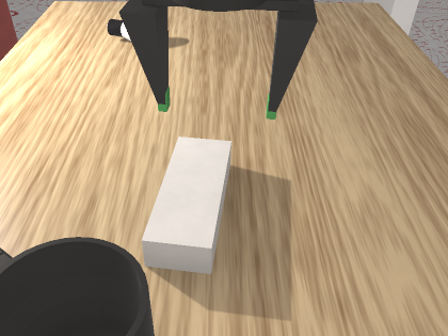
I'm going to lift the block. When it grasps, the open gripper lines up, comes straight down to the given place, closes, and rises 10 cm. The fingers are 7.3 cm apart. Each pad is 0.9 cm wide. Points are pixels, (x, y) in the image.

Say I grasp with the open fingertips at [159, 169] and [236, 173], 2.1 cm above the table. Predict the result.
It's held firmly, and lifts cleanly.
